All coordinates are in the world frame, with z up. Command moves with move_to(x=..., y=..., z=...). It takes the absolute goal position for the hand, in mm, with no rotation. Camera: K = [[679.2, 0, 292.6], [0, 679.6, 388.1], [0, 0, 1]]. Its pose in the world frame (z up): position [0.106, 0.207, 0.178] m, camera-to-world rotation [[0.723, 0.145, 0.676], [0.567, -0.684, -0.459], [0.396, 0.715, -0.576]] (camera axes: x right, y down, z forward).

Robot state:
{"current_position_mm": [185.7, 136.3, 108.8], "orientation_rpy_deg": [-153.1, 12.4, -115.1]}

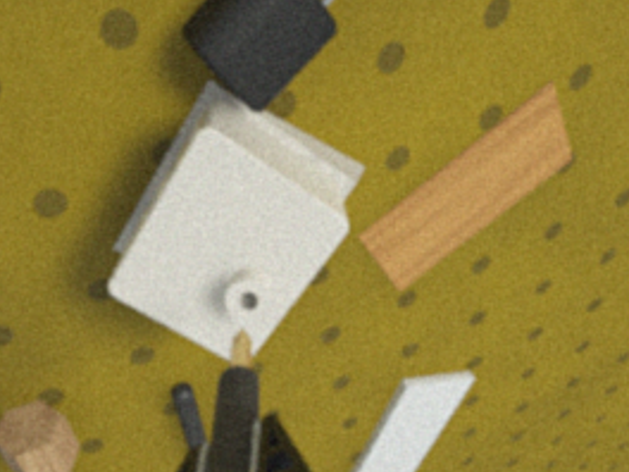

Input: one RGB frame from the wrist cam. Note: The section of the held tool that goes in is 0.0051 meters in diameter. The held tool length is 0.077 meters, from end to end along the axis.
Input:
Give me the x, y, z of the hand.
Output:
[185.7, 136.3, 108.8]
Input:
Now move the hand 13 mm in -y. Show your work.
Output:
Now at [185.7, 136.3, 108.8]
Move by [0.0, -13.0, 0.0]
x: 185.7 + 0.0 = 185.7
y: 136.3 - 13.0 = 123.3
z: 108.8 + 0.0 = 108.8
=> move_to(x=185.7, y=123.3, z=108.8)
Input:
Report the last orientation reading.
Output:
[-153.1, 12.4, -115.1]
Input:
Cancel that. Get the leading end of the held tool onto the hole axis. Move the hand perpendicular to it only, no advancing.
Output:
move_to(x=186.4, y=136.8, z=109.2)
